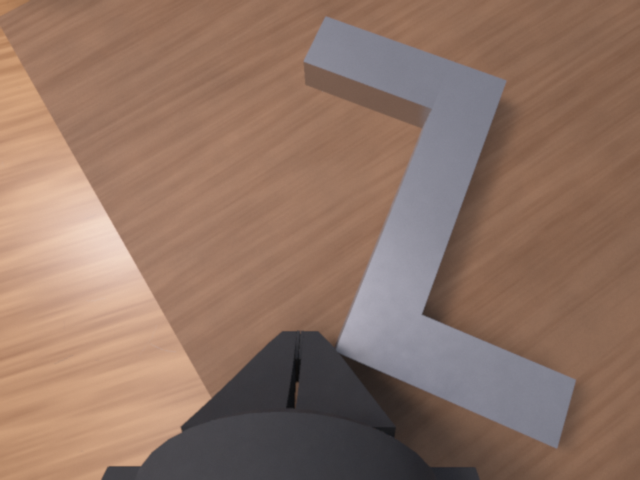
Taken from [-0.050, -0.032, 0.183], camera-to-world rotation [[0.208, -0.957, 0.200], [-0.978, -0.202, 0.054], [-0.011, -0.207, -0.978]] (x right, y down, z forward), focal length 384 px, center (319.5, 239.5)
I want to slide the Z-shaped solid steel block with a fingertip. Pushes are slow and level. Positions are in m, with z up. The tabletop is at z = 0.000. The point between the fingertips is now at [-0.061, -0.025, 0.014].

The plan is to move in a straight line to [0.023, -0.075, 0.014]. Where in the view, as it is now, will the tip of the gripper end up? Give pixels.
[446, 182]

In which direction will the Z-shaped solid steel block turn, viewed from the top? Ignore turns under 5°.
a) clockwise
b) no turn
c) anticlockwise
c
